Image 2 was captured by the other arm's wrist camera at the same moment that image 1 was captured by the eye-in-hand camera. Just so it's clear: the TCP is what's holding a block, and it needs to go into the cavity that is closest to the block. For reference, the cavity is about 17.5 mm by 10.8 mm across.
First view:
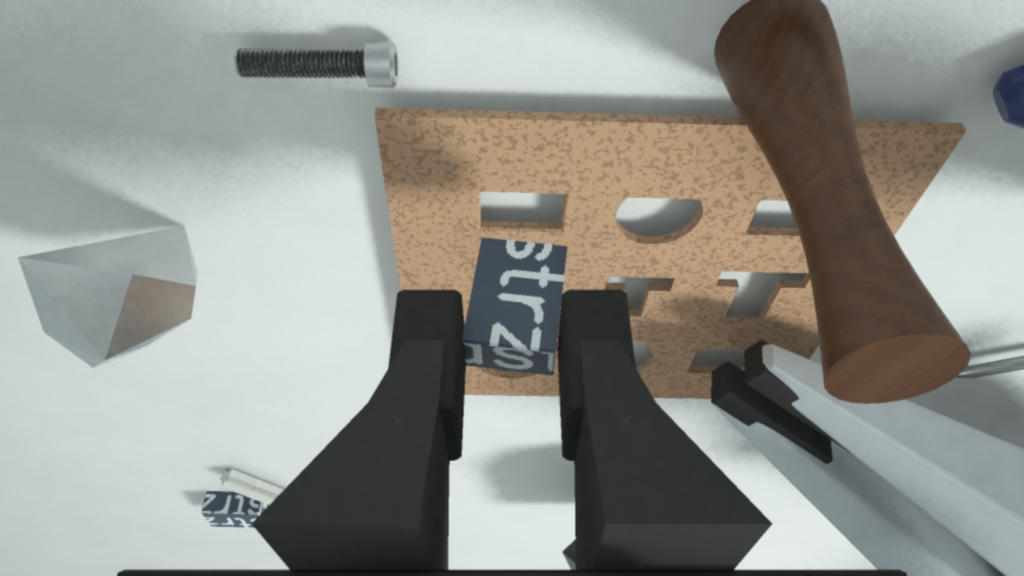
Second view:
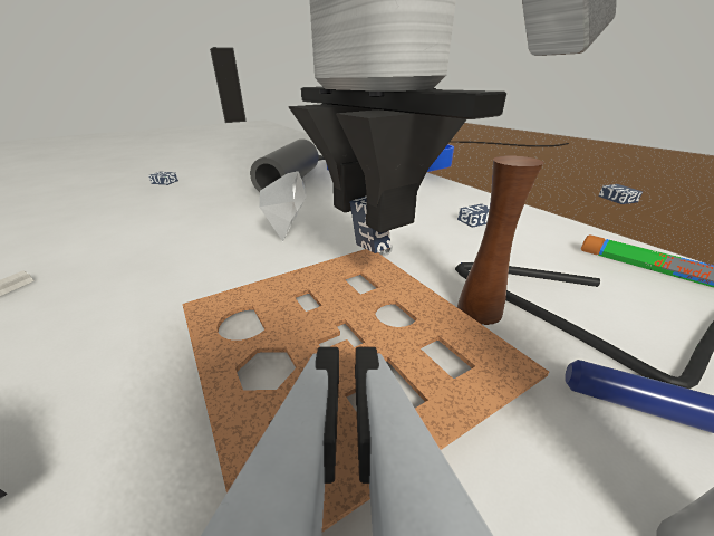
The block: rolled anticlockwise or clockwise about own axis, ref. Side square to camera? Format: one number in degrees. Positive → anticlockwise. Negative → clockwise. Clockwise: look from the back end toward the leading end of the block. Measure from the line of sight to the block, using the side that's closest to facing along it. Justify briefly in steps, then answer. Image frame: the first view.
Across its leading end, its midline runs from (482,250) to (566,259)
Square to the camera, that would run from (482,248) to (565,261)
So it's rolled about 4° anticlockwise
Final answer: 4

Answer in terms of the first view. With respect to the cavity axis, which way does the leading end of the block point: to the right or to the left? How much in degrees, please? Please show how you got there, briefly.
Leading end at (524,254)
20 mm back along its center line: (510,347)
If it were straight, that would be at (525,344)
The difference has a component of 15.3 px to the left
At about 5.8 px/mm, that's 15.3 / 5.8 = 2.6 mm
Its back end leans asin(2.6 / 20) = 7° that way, so its leading end points to the right
Final answer: right, 7 degrees

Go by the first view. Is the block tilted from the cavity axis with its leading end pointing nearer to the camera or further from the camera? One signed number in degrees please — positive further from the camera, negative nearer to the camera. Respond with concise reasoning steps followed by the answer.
Leading end at (524,254)
20 mm back along its center line: (510,347)
If it were straight, that would be at (525,344)
The difference has a component of 4.4 px further from the camera
At about 3.14 px/mm, that's 4.4 / 3.14 = 1.4 mm
Its back end leans asin(1.4 / 20) = 4° that way, so its leading end points nearer to the camera
Final answer: -4

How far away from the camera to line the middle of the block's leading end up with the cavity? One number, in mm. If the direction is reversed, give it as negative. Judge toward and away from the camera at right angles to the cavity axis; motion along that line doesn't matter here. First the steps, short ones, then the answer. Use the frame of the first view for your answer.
The first view: leading end at (524,254), cavity at (521,212)
The second view: leading end at (373,246), cavity at (360,281)
Let g be the gap along the axis, d the offset away from the first view's camera, and s the offset to the right in the first view
s ≈ 0.4 mm
In the first view it looks 7.9 mm out along the axis: 0.73 g + 0.69 d = 7.9
In the second view it looks 16.8 mm out along the axis: 0.84 g - 0.32 d - 0.45 s = 16.8
Solving: g = 17.5 mm, d = -7.1 mm
Final answer: 7.1
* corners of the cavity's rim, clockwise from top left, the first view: (480,193), (565,195), (560,230), (480,229)
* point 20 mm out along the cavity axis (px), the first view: (522,288)
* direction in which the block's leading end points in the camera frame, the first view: [0.13, -0.83, 0.54]
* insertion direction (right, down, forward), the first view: [0.00, -0.80, 0.61]
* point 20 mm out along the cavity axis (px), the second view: (360,245)
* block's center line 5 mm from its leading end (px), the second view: (372,236)
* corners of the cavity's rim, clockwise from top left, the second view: (342,276), (360,270), (379,286), (360,293)
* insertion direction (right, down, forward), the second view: [0.02, 0.84, 0.54]
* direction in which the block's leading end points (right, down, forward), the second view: [0.15, 0.87, 0.47]
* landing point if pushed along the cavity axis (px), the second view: (372,277)
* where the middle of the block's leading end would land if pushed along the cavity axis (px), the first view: (523,188)

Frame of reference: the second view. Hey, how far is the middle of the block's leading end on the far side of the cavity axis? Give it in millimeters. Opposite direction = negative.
4.0

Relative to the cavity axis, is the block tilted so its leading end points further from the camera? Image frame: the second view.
no
